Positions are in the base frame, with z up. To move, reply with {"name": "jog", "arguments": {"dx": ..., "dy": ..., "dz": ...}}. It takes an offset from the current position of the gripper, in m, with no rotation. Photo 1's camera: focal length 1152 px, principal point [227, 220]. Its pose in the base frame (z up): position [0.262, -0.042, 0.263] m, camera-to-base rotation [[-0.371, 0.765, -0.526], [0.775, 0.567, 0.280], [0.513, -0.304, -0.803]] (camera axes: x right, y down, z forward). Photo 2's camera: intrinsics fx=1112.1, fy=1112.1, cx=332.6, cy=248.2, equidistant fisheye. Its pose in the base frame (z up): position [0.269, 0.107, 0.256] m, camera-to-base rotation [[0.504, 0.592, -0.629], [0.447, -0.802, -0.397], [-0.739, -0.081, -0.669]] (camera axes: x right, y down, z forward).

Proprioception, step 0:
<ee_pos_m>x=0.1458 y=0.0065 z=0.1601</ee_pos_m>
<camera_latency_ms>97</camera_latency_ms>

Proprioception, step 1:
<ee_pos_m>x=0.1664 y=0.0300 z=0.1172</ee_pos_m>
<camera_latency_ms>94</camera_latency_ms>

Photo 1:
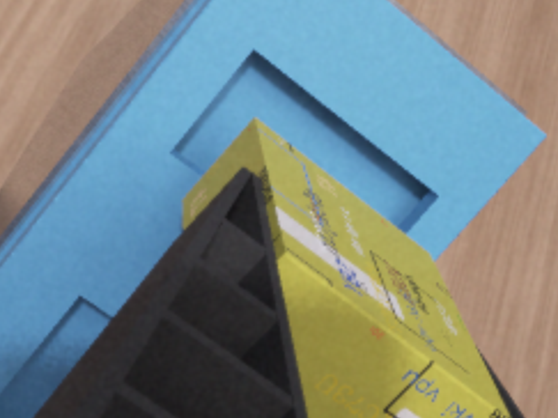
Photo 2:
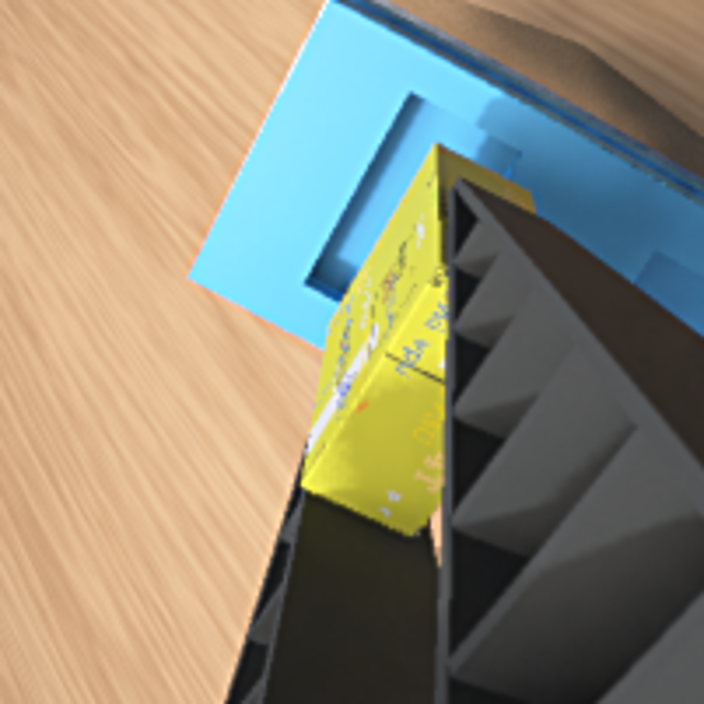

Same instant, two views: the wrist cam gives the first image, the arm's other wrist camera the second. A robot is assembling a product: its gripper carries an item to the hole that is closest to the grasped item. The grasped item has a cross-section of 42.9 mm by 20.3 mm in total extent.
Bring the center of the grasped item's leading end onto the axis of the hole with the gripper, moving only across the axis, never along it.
{"name": "jog", "arguments": {"dx": -0.0035, "dy": -0.0010, "dz": 0.0036}}
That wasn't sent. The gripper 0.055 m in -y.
{"name": "jog", "arguments": {"dx": 0.0000, "dy": -0.0550, "dz": 0.0000}}
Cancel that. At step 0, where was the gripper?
x=0.1458 y=0.0065 z=0.1601
